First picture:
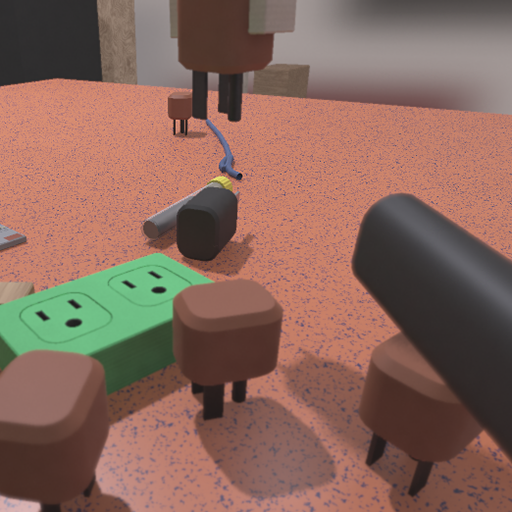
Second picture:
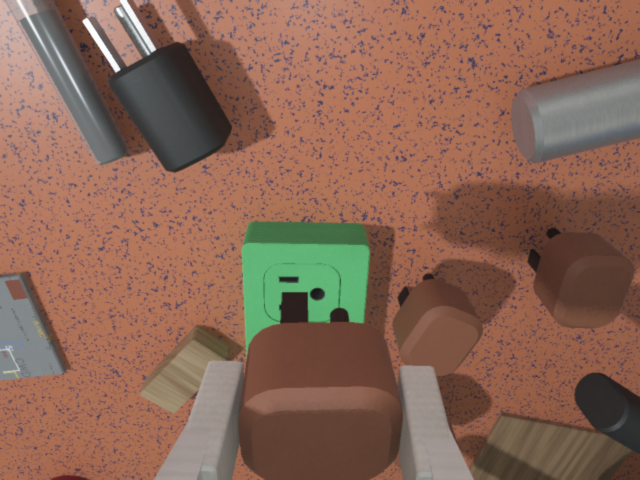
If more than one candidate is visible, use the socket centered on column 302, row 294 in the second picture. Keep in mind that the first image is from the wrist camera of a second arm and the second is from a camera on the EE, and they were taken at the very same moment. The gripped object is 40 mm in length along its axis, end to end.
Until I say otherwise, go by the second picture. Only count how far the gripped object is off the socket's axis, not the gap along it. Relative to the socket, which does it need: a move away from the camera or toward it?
away

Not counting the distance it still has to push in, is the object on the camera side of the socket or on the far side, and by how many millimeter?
On the camera side, 32 mm.

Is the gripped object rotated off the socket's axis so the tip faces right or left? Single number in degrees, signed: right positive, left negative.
-1

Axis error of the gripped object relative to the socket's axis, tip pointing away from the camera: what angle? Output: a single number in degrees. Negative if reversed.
-2

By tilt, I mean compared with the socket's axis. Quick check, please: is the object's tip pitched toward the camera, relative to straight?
Yes
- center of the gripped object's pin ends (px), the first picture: (222, 118)
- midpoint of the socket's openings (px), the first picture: (149, 284)
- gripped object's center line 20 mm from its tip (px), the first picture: (224, 57)
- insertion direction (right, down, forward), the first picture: [0.02, 0.87, 0.49]
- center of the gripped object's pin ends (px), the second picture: (315, 314)
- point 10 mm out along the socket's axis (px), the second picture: (301, 308)
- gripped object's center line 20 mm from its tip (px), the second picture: (318, 370)
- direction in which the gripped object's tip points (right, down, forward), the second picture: [-0.05, -0.48, 0.88]
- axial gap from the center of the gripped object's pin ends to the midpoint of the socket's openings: 59 mm
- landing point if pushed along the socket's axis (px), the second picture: (313, 218)
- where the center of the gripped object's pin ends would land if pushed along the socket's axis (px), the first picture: (216, 264)
